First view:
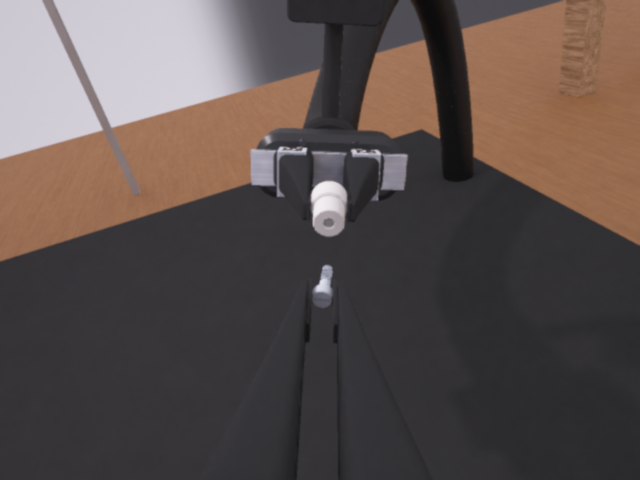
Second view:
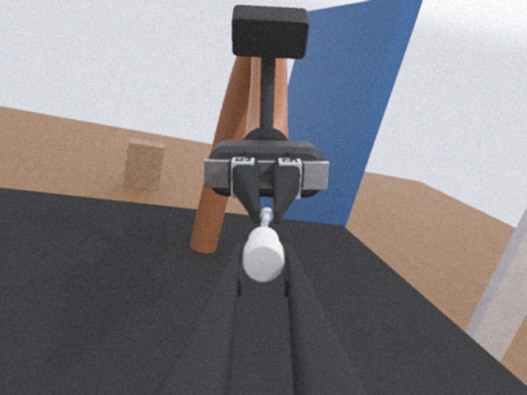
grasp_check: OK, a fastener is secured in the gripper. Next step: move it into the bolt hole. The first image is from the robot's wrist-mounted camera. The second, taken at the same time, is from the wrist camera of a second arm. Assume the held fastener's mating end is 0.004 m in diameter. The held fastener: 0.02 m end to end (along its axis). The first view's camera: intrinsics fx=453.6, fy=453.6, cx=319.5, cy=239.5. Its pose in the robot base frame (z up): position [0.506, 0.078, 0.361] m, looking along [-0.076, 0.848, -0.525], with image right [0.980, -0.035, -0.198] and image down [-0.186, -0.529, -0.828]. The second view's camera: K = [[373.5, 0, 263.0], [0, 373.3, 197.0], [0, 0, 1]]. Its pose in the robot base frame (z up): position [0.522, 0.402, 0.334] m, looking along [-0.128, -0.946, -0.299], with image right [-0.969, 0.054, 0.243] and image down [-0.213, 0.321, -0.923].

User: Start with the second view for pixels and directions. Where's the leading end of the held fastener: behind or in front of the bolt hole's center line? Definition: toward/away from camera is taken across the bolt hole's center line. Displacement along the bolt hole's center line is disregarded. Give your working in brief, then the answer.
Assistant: The second view: tip at (263, 228), bolt hole at (263, 240)
The first view: tip at (327, 269), bolt hole at (328, 223)
Let g be the gap along the axis, d the offset away from the second view's camera, and s the offset to the right in the second view
s ≈ 0.1 mm
In the second view it looks 6.1 mm out along the axis: 0.39 g - 0.92 d = 6.1
In the first view it looks 17.6 mm out along the axis: 0.53 g + 0.85 d - 0.04 s = 17.6
Solving: g = 26.1 mm, d = 4.4 mm
Answer: behind
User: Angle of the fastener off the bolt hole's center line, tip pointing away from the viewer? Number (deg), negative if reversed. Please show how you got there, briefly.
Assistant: Tip at (263, 228)
10 mm back along its center line: (265, 220)
If it were straight, that would be at (263, 222)
The difference has a component of 1.6 px toward the viewer
At about 1.7 px/mm, that's 1.6 / 1.7 = 0.9 mm
Its tail end leans asin(0.9 / 10) = 5° that way, so its tip points away from the viewer
Answer: 5
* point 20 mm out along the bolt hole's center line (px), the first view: (328, 250)
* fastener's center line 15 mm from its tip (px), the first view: (323, 291)
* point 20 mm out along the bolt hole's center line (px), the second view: (263, 225)
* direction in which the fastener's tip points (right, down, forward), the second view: [-0.10, 0.37, -0.92]
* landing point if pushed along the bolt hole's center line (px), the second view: (263, 249)
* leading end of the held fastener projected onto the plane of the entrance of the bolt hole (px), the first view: (328, 232)
